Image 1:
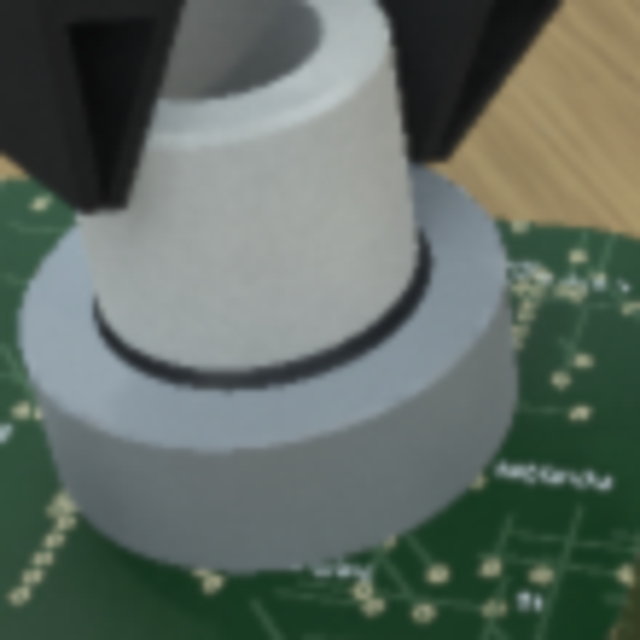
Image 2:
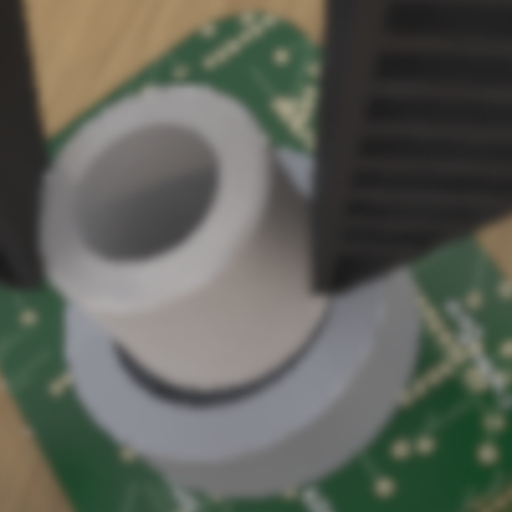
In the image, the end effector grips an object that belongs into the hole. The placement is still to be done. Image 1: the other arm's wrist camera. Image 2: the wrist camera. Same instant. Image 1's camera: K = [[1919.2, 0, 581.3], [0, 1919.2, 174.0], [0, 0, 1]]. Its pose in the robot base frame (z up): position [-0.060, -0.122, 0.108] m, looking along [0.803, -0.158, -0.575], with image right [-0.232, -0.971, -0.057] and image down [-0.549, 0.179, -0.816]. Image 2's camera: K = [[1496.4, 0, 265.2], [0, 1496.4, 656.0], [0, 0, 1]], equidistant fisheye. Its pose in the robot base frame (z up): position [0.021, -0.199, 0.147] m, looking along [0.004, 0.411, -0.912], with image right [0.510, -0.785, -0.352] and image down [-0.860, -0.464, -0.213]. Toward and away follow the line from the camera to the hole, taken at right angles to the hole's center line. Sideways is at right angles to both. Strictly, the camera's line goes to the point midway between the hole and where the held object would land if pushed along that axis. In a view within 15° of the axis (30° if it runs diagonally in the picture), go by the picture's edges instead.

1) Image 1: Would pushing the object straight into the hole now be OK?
No. Move the object 2 mm towards the camera. Then guide it straight in.
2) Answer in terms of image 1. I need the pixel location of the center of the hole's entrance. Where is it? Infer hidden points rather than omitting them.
(264, 278)
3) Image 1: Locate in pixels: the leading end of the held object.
(258, 264)
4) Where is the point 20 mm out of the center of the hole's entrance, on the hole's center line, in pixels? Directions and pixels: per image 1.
(217, 34)
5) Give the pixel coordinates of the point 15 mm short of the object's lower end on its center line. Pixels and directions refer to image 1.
(224, 86)
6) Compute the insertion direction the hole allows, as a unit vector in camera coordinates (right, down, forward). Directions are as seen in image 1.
[0.06, 0.82, 0.57]
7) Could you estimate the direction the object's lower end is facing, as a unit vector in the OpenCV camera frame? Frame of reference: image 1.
[0.06, 0.82, 0.57]
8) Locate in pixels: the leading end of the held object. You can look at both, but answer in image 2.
(224, 281)
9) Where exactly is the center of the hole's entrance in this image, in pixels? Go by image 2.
(218, 295)
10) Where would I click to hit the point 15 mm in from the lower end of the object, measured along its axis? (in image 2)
(161, 210)
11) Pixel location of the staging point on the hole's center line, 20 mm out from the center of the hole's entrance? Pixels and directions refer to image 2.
(131, 199)
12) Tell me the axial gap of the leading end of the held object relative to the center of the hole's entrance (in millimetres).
0 mm
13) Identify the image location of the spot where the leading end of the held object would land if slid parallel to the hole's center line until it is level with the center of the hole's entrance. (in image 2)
(225, 282)
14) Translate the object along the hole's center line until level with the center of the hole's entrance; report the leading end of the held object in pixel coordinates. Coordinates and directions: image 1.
(258, 265)
